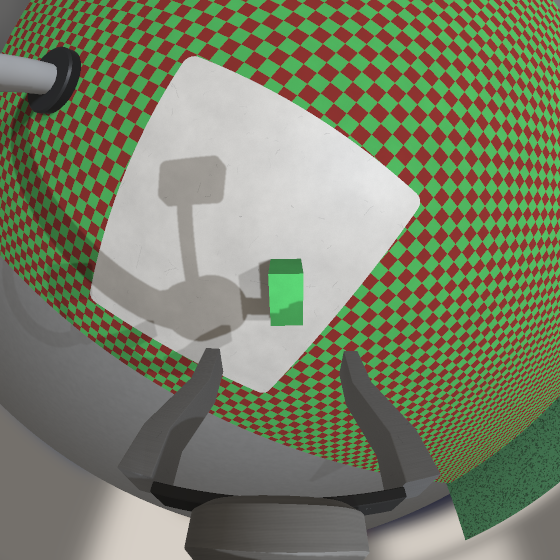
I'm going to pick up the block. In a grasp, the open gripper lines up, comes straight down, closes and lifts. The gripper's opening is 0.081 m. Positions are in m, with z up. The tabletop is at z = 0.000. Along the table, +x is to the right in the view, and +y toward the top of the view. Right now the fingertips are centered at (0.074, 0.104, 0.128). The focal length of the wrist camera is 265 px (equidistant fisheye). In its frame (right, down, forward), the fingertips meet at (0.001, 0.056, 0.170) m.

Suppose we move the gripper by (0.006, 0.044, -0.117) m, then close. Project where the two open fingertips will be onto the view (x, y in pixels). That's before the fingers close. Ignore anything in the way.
(248, 246) and (330, 248)

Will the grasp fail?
Yes

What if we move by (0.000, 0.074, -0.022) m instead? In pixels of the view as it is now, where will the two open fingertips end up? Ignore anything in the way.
(217, 244) and (347, 246)

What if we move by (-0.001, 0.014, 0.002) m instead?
(216, 346) and (343, 349)

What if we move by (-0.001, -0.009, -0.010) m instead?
(224, 361) and (335, 363)

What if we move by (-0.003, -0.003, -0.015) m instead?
(222, 350) and (333, 352)
